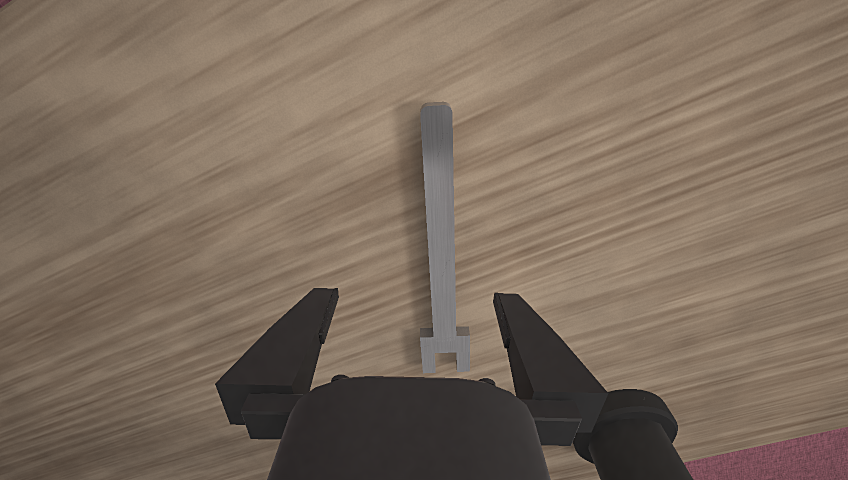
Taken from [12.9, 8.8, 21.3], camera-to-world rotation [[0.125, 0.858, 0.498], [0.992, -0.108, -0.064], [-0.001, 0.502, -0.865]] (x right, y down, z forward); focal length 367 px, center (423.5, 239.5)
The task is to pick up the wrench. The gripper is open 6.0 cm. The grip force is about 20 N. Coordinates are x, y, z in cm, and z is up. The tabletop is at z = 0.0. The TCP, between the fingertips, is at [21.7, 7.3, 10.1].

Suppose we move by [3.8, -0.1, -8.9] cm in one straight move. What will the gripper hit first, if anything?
Nothing

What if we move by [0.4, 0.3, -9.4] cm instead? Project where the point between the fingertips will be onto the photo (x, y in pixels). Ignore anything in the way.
[425, 201]

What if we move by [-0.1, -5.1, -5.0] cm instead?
[319, 240]

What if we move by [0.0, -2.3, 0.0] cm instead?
[358, 300]

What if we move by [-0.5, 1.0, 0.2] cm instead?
[441, 283]

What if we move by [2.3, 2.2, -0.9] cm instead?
[474, 318]

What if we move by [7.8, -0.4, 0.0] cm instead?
[429, 418]

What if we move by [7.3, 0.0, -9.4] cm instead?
[432, 291]

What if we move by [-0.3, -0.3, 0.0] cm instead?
[407, 288]
